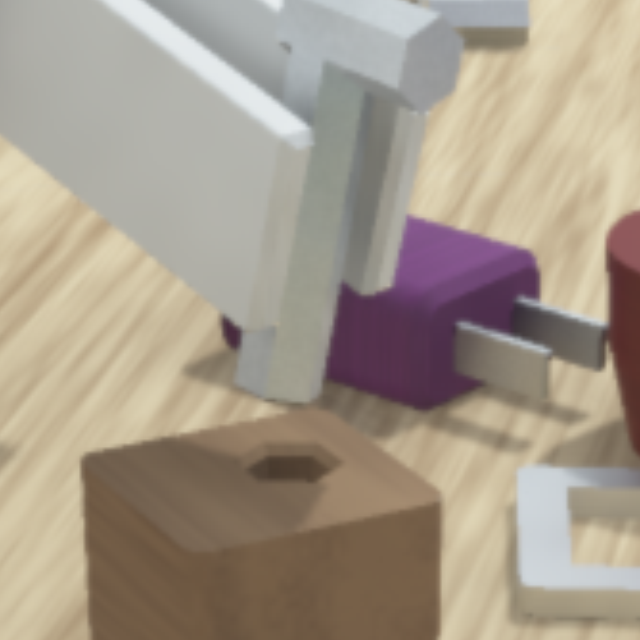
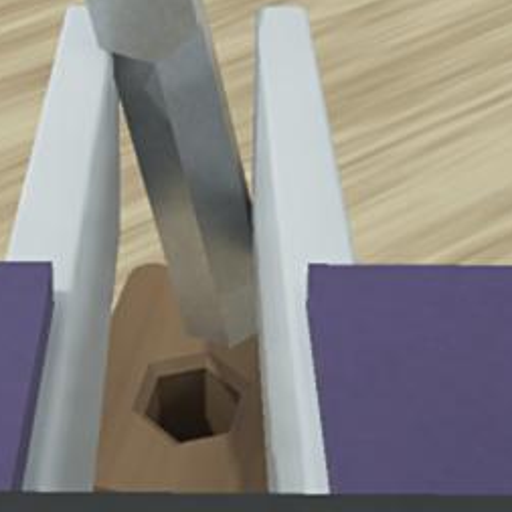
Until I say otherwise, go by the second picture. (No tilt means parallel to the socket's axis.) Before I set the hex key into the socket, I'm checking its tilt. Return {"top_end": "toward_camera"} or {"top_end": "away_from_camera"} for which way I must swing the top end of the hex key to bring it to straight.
{"top_end": "toward_camera"}
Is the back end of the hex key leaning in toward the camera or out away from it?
away
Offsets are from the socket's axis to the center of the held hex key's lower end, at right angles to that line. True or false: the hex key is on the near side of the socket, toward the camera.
False
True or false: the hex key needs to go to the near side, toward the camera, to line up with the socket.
True
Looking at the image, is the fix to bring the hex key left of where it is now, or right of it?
The fix is to bring it left.
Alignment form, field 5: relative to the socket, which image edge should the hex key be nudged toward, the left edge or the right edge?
Left edge
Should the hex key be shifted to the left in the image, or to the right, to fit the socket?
It should be shifted to the left.
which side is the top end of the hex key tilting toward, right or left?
left
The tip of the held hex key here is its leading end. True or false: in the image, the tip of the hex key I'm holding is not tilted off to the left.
True
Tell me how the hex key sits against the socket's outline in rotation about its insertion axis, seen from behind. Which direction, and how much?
Counterclockwise, 15 degrees
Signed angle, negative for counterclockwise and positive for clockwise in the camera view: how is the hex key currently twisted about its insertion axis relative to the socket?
-15°
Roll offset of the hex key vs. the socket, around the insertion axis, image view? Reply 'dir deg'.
ccw 15
